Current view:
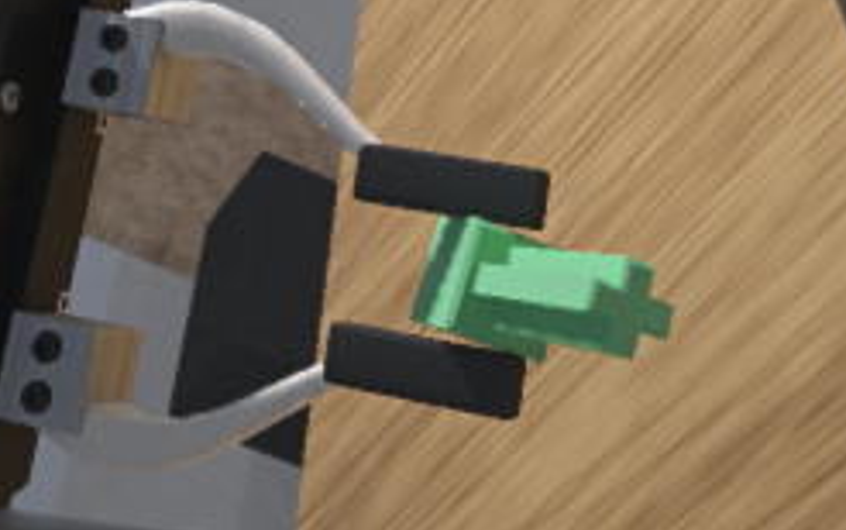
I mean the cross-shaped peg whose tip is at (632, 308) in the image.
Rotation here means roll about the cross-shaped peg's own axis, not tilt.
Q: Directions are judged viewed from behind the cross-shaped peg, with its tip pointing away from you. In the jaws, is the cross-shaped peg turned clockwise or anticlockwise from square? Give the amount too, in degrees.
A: anticlockwise, 9°

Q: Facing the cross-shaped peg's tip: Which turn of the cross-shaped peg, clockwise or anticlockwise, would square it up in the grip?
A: anticlockwise

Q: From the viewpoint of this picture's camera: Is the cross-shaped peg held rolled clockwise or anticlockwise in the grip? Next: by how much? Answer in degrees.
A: clockwise, 9°
